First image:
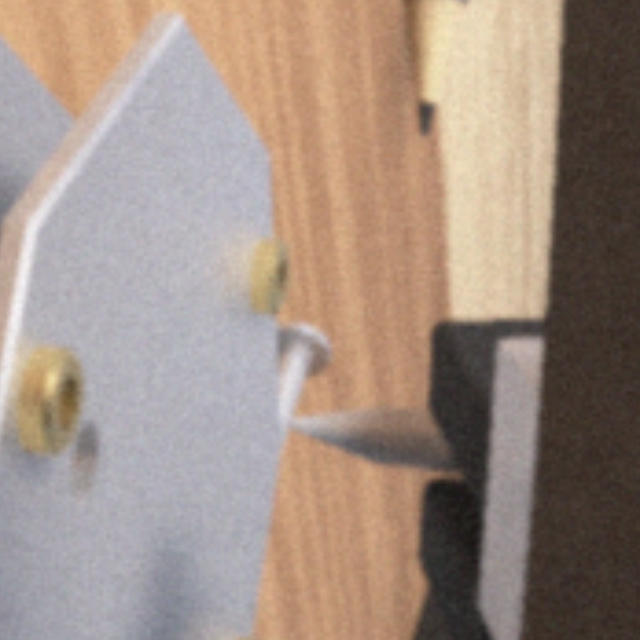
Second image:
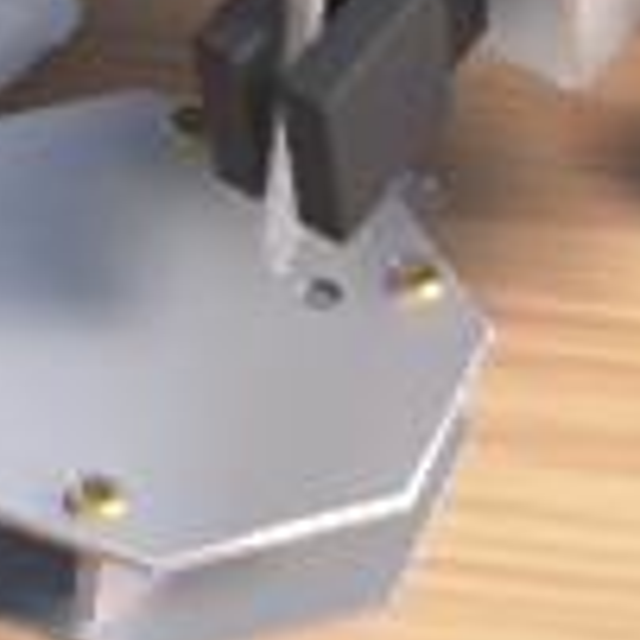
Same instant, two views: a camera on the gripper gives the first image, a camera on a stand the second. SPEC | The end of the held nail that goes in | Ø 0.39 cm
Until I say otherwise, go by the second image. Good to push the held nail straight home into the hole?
Not yet. Swing the held nail's back end 2.1 degrees to the right, pivoting on its tip. Move the held nail 5.0 mm to the right and 9.3 mm away from the viewer. Then push it straight in.
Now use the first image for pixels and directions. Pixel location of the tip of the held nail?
(290, 423)
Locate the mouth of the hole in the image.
(85, 462)
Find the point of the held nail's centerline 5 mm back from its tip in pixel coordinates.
(366, 433)
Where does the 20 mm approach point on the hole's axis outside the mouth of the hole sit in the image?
(409, 501)
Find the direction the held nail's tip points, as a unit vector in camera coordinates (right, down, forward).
[-0.96, -0.09, 0.28]
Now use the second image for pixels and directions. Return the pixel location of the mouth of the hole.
(320, 294)
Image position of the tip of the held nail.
(277, 275)
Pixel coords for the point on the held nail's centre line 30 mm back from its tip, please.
(297, 63)
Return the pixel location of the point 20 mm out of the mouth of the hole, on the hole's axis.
(341, 160)
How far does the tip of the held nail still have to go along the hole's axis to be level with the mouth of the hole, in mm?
10.3 mm
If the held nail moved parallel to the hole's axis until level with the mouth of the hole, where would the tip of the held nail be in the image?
(266, 343)
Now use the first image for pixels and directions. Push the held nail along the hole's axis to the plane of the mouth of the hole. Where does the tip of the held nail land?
(138, 406)
